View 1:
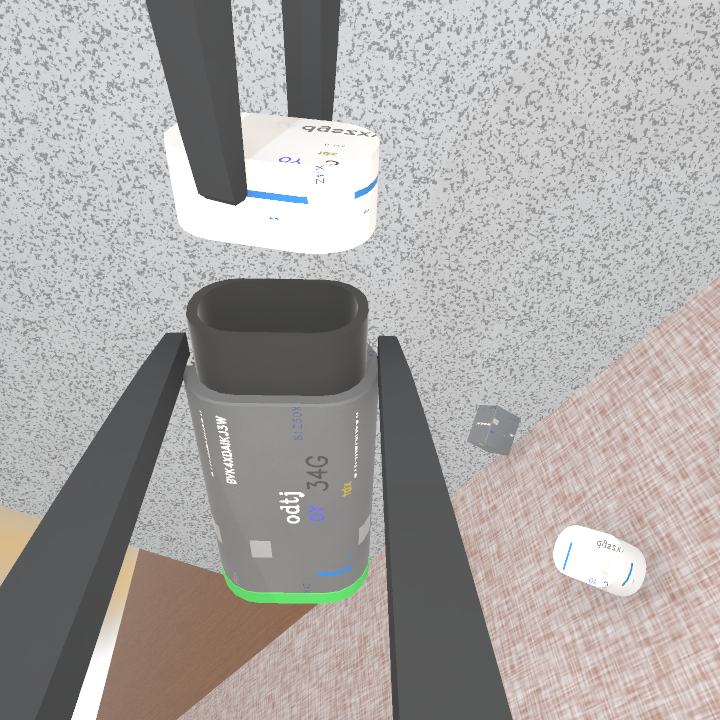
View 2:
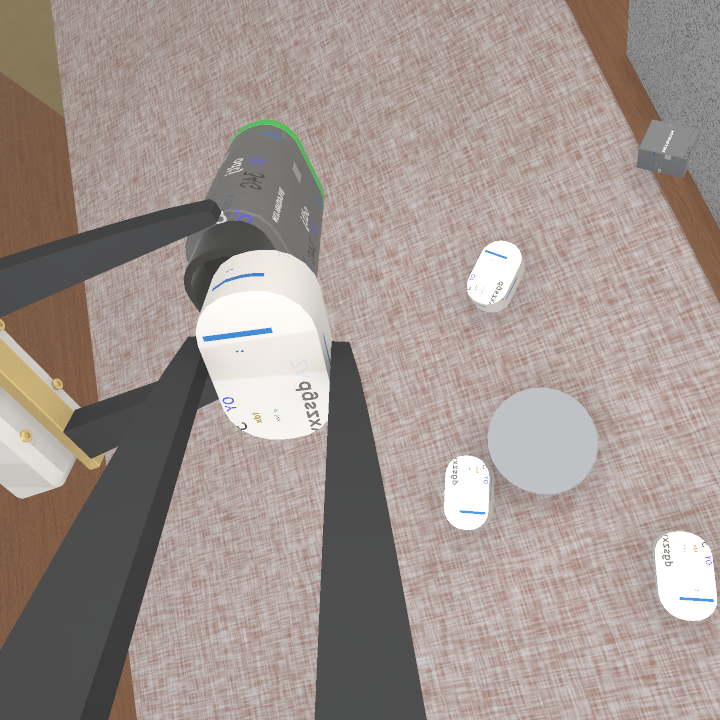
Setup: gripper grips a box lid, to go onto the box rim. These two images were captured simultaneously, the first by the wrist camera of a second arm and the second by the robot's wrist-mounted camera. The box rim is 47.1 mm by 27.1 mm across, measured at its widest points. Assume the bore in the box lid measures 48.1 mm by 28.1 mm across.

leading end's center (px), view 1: (277, 219)
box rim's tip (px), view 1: (278, 305)
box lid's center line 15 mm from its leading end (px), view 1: (273, 163)
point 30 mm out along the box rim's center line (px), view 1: (270, 196)
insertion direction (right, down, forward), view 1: [-0.02, 0.78, 0.62]
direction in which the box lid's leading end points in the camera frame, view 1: [-0.02, 0.78, 0.62]
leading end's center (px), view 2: (275, 326)
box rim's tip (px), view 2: (244, 311)
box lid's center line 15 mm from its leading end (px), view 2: (270, 357)
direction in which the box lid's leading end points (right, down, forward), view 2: [-0.01, -0.62, 0.79]
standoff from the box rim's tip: 17.5 mm
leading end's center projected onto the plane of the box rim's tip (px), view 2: (281, 295)
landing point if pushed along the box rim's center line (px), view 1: (281, 278)

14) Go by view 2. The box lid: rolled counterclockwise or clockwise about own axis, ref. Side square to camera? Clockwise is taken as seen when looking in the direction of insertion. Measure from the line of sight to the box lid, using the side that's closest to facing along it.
counterclockwise

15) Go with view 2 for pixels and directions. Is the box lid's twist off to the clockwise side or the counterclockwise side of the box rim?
clockwise

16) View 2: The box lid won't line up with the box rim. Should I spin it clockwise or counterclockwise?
Spin it 15° counterclockwise.

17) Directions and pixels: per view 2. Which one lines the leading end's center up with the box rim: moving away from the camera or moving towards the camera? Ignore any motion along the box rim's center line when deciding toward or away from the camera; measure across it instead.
away

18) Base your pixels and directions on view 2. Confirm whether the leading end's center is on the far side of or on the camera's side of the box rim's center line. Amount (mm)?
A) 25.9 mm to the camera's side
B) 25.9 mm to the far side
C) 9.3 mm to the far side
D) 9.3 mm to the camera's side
D

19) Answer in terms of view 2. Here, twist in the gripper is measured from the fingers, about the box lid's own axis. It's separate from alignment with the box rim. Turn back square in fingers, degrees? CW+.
+12°

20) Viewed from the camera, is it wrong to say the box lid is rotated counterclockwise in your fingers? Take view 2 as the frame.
No

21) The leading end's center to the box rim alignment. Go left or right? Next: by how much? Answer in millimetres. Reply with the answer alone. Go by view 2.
10.5 mm left

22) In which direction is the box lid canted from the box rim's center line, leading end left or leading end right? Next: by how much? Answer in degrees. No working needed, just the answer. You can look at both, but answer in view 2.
0°

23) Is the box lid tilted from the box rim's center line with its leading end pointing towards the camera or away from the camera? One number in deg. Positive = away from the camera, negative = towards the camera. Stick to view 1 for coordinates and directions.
0

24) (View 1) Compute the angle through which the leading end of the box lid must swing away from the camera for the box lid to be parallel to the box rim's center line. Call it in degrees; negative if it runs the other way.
0
